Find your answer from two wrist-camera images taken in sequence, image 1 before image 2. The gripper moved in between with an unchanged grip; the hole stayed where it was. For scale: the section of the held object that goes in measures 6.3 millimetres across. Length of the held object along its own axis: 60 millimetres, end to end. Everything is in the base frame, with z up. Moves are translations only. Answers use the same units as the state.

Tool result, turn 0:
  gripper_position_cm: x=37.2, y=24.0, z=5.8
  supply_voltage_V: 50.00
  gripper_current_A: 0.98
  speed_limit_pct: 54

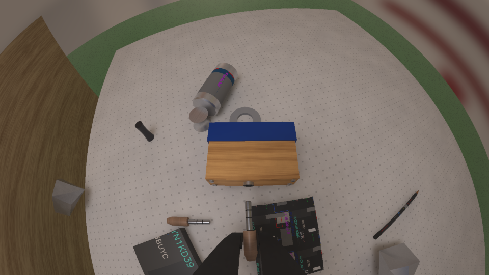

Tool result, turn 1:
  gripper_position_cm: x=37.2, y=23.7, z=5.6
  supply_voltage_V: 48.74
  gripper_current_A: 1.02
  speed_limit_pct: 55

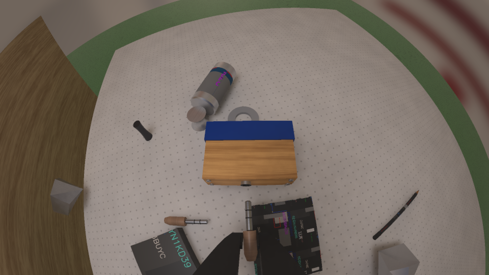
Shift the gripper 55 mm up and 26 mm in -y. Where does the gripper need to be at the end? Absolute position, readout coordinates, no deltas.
x=37.2, y=21.1, z=11.1
